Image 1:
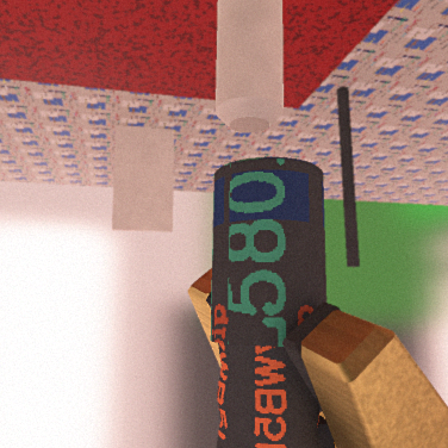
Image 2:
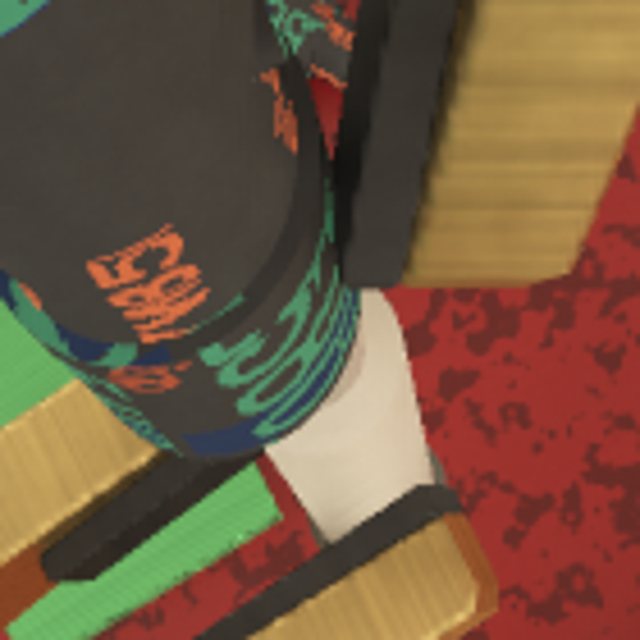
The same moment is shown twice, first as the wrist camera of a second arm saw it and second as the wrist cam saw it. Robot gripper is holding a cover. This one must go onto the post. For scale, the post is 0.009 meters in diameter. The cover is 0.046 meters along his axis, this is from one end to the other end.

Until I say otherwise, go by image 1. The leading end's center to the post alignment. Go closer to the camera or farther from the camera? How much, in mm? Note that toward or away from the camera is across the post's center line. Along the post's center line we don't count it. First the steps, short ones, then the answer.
Image 1: leading end at (267, 174), post at (249, 125)
Image 2: leading end at (222, 314), post at (312, 355)
Let g be the gap along the axis, d the offset away from image 1's camera, and s the offset to the right in image 1
s ≈ 2.4 mm
In image 1 it looks 5.9 mm out along the axis: 0.92 g + 0.39 d - 0.01 s = 5.9
In image 2 it looks -3.0 mm across the axis (right is positive): 0.99 d - 0.15 s = -3.0
Solving: g = 7.6 mm, d = -2.7 mm
Final answer: 2.7 mm farther

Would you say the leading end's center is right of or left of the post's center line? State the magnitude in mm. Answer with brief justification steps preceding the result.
Leading end at (267, 174), post at (249, 125)
Gap along the axis ≈ 7.6 mm
Pushed straight on, it lands at (267, 116)
Its miss has a component of 18.4 px right
Scale that way ≈ 7.76 px/mm
Offset = 18.4 / 7.76 = 2.4 mm
Final answer: 2.4 mm right

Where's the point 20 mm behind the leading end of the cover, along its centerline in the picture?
(268, 341)

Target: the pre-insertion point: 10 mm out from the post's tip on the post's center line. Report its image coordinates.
(248, 198)

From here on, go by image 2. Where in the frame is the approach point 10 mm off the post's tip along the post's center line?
(290, 305)

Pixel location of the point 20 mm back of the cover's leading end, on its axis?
(140, 176)

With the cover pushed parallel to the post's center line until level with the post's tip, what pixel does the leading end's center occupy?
(244, 351)

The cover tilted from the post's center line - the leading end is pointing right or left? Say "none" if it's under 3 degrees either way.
none
